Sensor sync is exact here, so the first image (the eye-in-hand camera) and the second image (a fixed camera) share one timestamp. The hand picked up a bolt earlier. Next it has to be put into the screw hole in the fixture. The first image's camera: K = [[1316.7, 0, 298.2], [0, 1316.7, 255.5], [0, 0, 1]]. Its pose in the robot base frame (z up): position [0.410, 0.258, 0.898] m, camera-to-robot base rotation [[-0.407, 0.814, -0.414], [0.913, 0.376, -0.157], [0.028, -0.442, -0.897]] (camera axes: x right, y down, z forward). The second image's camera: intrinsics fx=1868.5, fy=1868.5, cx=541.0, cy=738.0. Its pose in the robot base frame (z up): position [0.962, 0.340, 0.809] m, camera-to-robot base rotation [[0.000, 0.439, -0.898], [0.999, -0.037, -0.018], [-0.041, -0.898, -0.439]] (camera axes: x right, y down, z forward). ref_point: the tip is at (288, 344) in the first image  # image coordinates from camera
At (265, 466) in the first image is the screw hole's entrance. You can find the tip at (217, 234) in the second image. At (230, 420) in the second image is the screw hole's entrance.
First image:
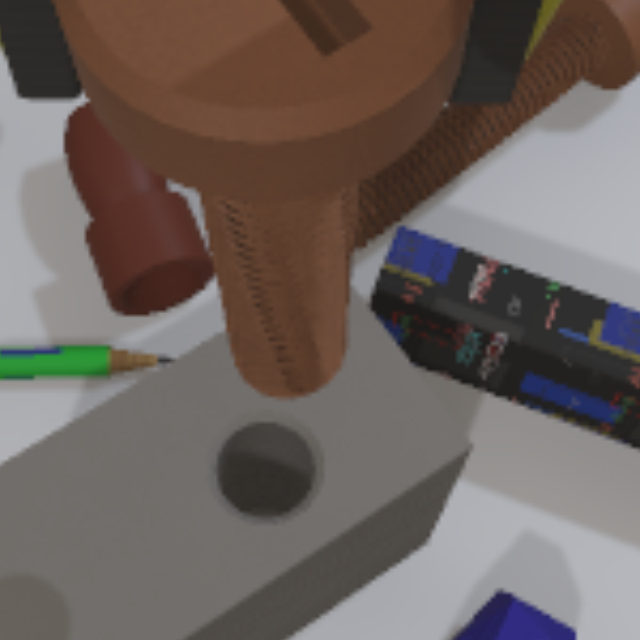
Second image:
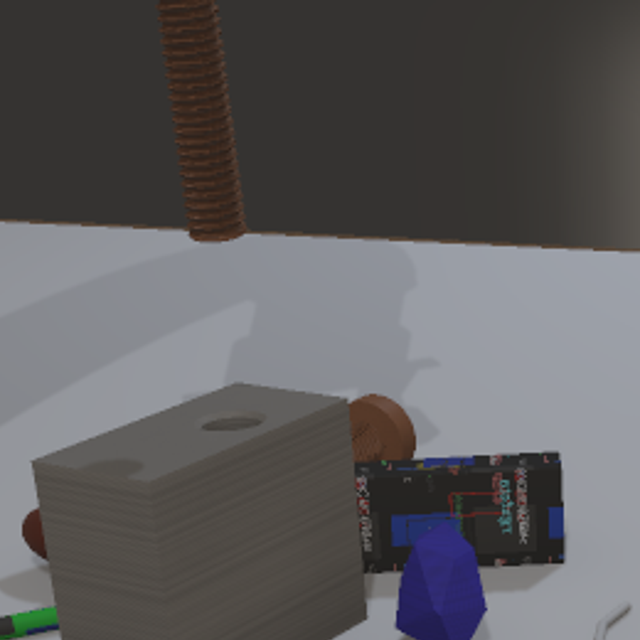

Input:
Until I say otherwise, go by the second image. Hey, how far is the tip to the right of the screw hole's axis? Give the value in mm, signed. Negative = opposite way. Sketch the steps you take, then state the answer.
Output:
Tip at (217, 234), screw hole at (230, 420)
Gap along the axis ≈ 62.5 mm
Pushed straight in, it lands at (239, 417)
Its miss has a component of 8.5 px to the right
Scale that way ≈ 2.92 px/mm
Offset = 8.5 / 2.92 = 2.9 mm
Final answer: 2.9
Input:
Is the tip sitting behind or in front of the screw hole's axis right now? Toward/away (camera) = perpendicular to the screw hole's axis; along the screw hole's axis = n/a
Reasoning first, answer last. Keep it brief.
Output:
The second image: tip at (217, 234), screw hole at (230, 420)
The first image: tip at (288, 344), screw hole at (265, 466)
Let g be the gap along the axis, d the offset away from the second image's camera, and s the offset to the right in the second image
s ≈ 2.9 mm
In the second image it looks 60.9 mm out along the axis: 0.96 g + 0.27 d = 60.9
In the first image it looks 20.4 mm out along the axis: 0.29 g + 0.93 d - 0.22 s = 20.4
Solving: g = 62.6 mm, d = 3.1 mm
Final answer: Behind
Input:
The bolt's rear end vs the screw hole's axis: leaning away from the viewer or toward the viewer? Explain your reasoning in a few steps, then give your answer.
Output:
If it were straight, the bolt would be seen about 80° from end-on
It's seen about 74° from end-on
Its rear end leans 80 - 74 = 6° toward the viewer, so its tip points away from the viewer
Final answer: Toward
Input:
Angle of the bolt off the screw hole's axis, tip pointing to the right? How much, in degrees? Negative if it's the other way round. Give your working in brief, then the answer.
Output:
Tip at (217, 234)
50 mm back along its center line: (196, 78)
If it were straight, that would be at (199, 76)
The difference has a component of 3.0 px to the left
At about 3.16 px/mm, that's 3.0 / 3.16 = 0.9 mm
Its rear end leans asin(0.9 / 50) = 1° that way, so its tip points to the right
Final answer: 1
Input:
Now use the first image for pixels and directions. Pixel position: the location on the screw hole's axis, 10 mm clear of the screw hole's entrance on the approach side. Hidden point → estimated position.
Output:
(265, 451)
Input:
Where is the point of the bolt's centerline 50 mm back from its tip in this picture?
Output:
(281, 230)
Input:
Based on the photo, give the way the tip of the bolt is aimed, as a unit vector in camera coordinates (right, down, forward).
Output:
[0.01, 0.37, 0.93]
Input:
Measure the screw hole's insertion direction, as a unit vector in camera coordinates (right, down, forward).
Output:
[-0.03, 0.44, 0.90]
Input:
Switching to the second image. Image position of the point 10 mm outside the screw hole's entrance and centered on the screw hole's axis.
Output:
(227, 392)
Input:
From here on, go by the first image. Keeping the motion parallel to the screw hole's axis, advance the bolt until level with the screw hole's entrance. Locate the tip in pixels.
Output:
(282, 457)
